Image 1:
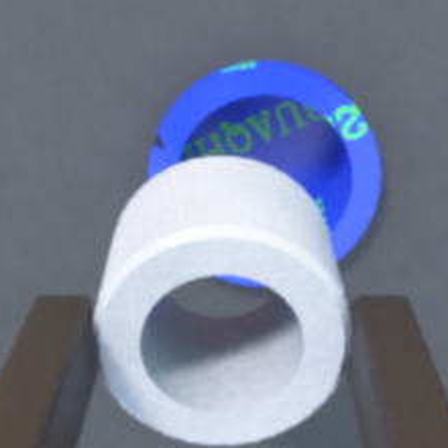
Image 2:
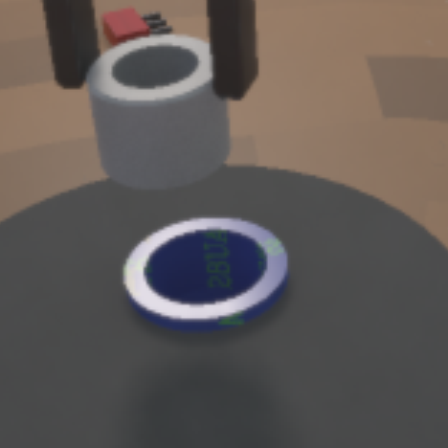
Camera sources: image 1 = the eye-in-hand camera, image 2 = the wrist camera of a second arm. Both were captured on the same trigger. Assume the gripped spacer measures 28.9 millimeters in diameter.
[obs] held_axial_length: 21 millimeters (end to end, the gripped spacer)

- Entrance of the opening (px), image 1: (264, 181)
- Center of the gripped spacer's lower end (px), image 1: (221, 258)
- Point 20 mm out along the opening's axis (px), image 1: (267, 227)
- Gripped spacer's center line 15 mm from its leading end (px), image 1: (222, 317)
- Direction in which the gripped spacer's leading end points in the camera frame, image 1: [-0.02, -0.44, 0.90]
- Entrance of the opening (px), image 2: (205, 265)
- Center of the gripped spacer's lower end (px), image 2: (165, 150)
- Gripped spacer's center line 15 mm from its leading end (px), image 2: (158, 91)
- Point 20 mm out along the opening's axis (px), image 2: (197, 194)
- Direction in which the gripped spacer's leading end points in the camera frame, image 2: [-0.03, 0.66, 0.75]
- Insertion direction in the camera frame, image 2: [-0.02, 0.71, 0.71]
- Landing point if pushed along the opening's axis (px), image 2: (179, 261)
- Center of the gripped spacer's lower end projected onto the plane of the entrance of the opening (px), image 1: (225, 181)
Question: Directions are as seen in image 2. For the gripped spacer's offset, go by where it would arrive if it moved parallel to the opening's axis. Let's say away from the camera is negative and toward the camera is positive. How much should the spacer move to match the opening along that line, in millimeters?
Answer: +2.6 mm
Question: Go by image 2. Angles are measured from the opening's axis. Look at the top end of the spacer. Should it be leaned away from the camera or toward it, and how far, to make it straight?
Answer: Away from the camera, 3 degrees
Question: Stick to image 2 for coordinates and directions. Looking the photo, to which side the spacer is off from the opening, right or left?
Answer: Left
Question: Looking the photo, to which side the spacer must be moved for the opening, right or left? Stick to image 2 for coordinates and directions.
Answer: Right
